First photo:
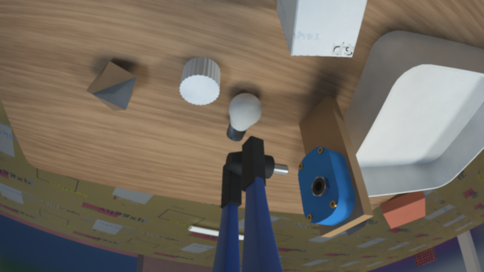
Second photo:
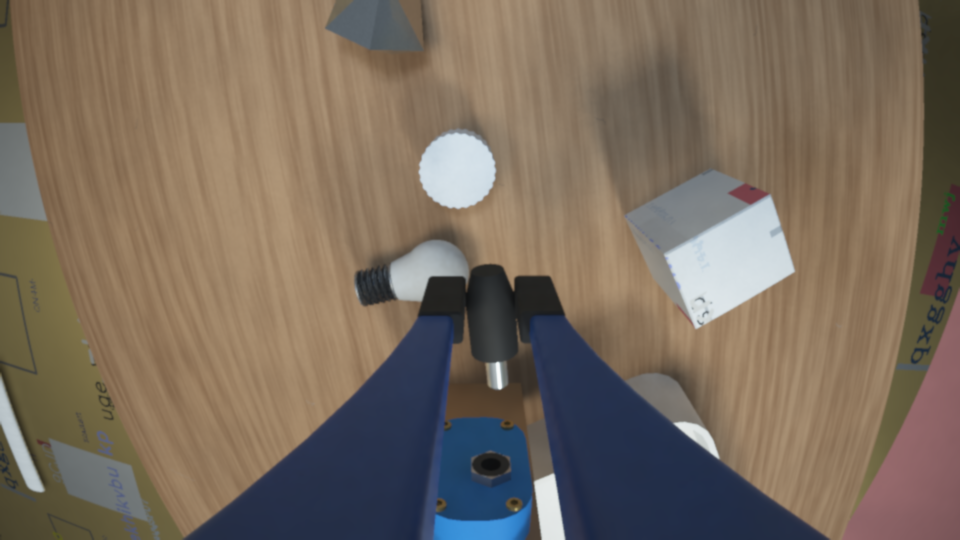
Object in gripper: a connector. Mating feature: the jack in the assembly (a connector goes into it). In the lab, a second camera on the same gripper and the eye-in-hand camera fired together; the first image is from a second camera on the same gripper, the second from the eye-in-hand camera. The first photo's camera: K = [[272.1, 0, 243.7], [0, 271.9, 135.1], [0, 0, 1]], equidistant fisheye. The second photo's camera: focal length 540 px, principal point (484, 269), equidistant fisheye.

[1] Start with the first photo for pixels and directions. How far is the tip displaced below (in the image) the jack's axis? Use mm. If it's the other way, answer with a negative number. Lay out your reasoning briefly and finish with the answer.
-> Tip at (286, 170), jack at (318, 186)
Gap along the axis ≈ 24.2 mm
Pushed straight in, it lands at (319, 178)
Its miss has a component of 7.7 px up in the image
Scale that way ≈ 1.71 px/mm
Offset = 7.7 / 1.71 = 4.5 mm
Answer: -4.5
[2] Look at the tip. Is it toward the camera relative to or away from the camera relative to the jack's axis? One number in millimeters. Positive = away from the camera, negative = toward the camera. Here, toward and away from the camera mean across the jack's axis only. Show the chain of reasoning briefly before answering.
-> The first photo: tip at (286, 170), jack at (318, 186)
The second photo: tip at (498, 385), jack at (490, 464)
Let g be the gap along the axis, d the offset away from the first photo's camera, and s the offset downward in the first photo
s ≈ -4.5 mm
In the first photo it looks 18.7 mm out along the axis: 0.75 g + 0.66 d + 0.01 s = 18.7
In the second photo it looks 1.9 mm across the axis (right is positive): -0.81 d - 0.58 s = 1.9
Solving: g = 24.2 mm, d = 0.9 mm
Answer: 0.9
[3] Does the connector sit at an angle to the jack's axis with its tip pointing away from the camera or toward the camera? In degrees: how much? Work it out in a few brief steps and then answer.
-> If it were straight, the connector would be seen about 56° from end-on
It's seen about 58° from end-on
Its back end leans 58 - 56 = 2° away from the camera, so its tip points toward the camera
Answer: Toward, 2 degrees
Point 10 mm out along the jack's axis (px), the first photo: (305, 183)
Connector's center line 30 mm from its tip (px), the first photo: (234, 161)
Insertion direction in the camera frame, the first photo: [0.87, 0.28, 0.40]
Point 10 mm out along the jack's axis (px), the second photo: (491, 436)
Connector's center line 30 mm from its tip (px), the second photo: (488, 282)
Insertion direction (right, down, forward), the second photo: [0.00, 0.94, 0.33]
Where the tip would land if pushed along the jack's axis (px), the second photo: (497, 455)
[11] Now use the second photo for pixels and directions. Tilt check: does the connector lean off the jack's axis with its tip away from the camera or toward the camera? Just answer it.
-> Away
